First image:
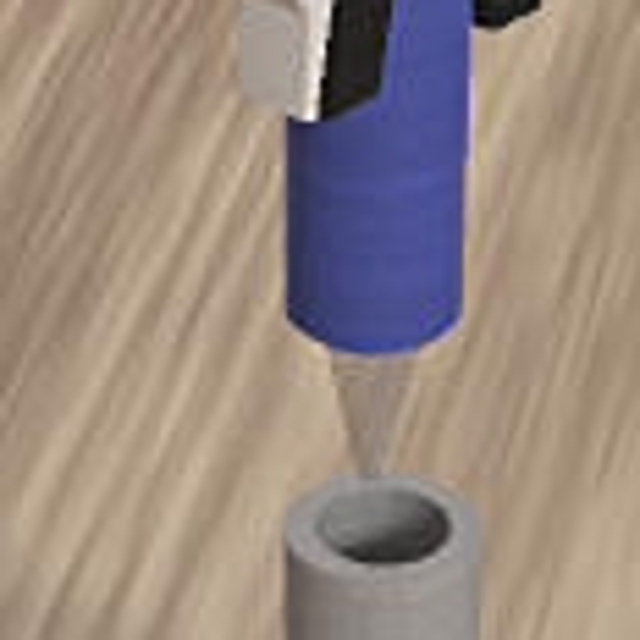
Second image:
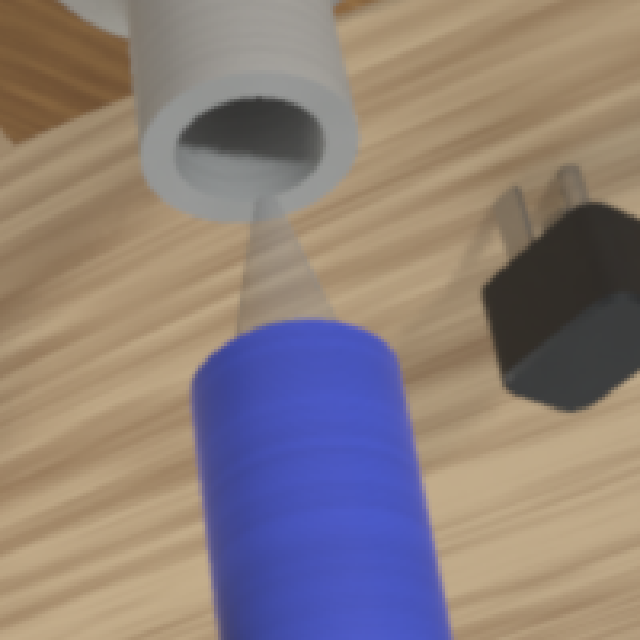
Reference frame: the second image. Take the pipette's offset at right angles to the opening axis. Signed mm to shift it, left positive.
0.7 mm

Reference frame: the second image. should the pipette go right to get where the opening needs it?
no

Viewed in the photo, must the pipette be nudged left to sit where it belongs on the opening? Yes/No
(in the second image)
Yes

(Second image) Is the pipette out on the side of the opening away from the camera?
Yes

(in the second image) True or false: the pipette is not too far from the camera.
False

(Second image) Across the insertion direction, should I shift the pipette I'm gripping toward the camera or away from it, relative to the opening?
I should shift it toward the camera.
